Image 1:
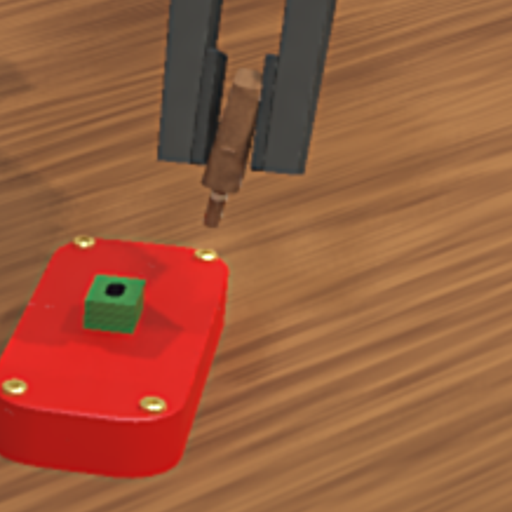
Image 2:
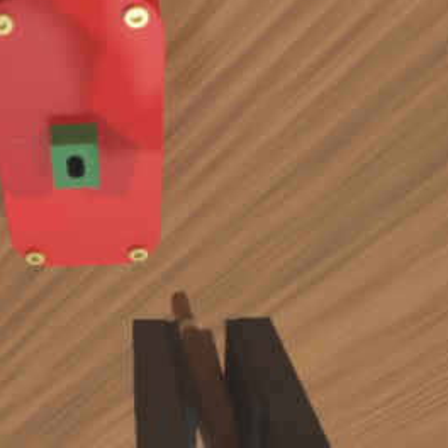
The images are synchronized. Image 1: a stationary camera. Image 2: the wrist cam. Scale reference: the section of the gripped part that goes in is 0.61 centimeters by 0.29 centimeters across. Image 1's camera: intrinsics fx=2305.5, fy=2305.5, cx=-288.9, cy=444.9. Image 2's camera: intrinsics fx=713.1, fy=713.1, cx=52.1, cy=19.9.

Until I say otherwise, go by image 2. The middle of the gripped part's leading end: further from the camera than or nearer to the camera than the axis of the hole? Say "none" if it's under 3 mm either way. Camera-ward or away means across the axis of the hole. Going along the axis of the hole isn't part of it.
Further
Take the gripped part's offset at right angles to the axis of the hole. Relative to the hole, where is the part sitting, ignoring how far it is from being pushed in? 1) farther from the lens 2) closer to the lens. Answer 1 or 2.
1
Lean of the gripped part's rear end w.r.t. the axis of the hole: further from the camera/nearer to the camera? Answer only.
Further
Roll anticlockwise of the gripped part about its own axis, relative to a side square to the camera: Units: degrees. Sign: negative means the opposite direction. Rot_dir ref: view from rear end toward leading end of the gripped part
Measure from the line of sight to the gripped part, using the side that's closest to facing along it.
-12
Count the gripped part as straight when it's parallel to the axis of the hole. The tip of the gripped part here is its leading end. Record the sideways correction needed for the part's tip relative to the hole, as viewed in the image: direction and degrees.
Right, 9°
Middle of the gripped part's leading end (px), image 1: [211, 220]
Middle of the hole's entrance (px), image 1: [115, 289]
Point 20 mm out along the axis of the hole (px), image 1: [121, 194]
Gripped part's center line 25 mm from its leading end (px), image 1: [244, 99]
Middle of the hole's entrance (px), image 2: [75, 167]
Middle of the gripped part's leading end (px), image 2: [178, 298]
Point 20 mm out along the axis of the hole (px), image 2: [77, 247]
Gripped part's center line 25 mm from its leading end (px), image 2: [221, 438]
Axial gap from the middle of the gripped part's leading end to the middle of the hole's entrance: 22.2 mm
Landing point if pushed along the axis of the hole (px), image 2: [164, 207]
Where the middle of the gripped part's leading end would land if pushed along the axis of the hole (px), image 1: [202, 330]
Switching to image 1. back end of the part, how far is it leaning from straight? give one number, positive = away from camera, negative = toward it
-7°
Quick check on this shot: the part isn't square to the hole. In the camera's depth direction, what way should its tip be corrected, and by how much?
Toward the camera, 7°
